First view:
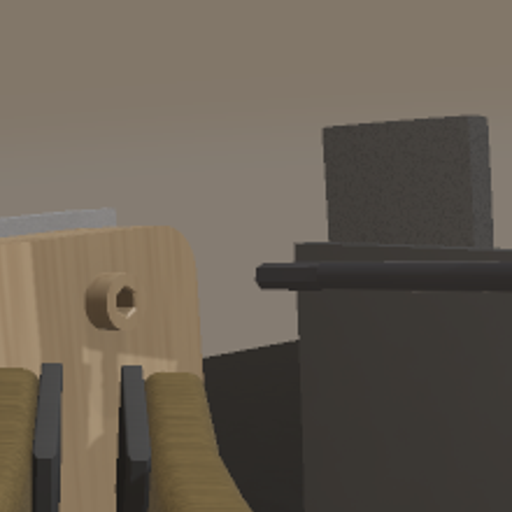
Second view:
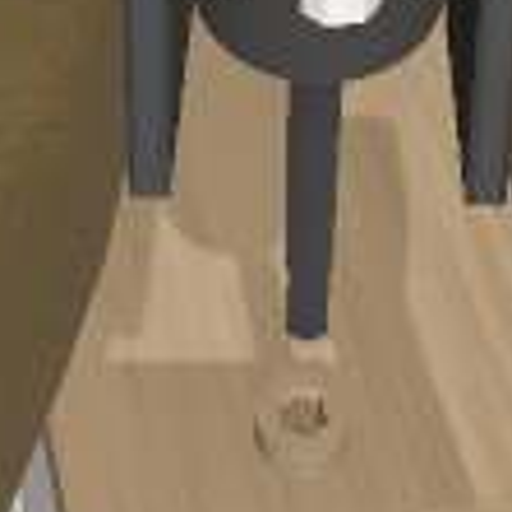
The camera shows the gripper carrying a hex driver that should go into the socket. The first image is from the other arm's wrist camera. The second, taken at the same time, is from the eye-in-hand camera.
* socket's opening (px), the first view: [126, 301]
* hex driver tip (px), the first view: [261, 276]
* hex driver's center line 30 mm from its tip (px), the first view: [461, 276]
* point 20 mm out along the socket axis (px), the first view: [231, 305]
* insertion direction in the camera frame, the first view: [-0.72, -0.10, 0.69]
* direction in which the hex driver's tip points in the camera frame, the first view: [-0.74, -0.07, 0.66]
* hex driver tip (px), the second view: [306, 323]
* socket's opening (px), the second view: [303, 411]
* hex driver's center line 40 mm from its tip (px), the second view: [317, 32]
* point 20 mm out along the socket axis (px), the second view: [316, 301]
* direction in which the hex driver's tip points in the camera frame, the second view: [-0.03, 0.66, 0.75]
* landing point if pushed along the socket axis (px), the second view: [292, 454]
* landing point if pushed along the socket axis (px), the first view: [134, 275]
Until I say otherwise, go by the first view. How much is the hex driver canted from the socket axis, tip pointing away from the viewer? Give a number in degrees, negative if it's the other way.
-2
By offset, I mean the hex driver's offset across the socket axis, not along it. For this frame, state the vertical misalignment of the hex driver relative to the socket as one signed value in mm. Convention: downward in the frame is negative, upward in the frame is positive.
+4 mm
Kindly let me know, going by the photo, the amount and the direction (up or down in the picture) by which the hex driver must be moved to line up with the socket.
Down, 4 mm
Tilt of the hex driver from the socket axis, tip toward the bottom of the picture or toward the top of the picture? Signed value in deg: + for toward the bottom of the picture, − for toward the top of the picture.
1
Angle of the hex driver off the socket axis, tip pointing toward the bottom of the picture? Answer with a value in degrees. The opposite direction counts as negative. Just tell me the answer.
1
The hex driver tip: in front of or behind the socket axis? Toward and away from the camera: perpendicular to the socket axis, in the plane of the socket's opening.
behind
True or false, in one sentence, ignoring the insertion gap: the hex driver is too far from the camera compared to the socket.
True, it is too far from the camera.
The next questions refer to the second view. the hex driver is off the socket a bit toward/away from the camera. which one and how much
toward, 4 mm
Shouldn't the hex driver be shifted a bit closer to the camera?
No
